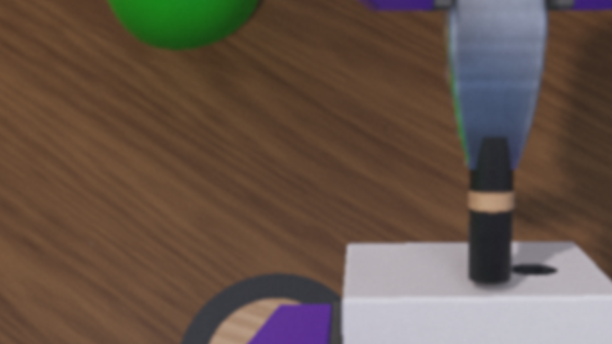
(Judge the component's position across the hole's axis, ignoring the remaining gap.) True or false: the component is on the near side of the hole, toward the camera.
True
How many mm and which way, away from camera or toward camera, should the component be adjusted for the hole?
8.2 mm away from the camera.
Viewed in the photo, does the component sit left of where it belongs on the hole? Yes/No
Yes
